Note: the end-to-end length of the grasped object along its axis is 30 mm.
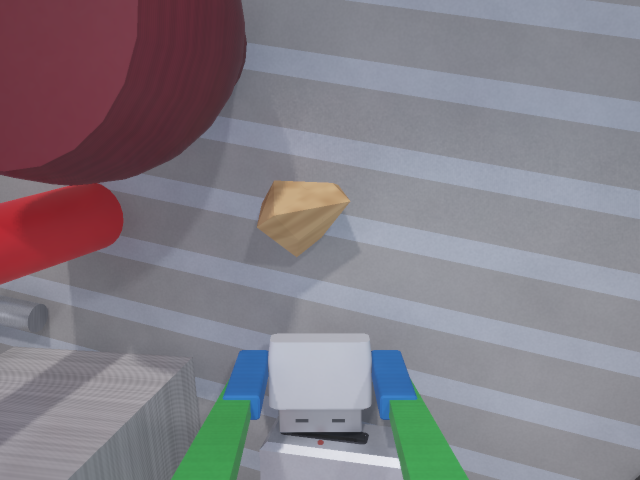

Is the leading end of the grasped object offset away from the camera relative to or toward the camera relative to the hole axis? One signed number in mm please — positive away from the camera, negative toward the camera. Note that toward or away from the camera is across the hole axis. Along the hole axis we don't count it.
0.3

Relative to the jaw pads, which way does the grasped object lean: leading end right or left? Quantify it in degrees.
0 deg

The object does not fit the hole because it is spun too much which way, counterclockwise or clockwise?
counterclockwise

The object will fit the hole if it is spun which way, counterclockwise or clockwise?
clockwise

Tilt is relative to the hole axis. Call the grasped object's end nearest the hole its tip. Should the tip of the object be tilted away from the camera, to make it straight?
Yes
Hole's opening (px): (324, 433)
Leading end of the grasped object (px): (320, 428)
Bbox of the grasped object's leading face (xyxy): [278, 425, 361, 432]
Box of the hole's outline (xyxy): [282, 424, 366, 443]
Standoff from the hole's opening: 1.5 mm
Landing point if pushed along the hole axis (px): (320, 433)
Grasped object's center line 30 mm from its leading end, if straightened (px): (319, 340)
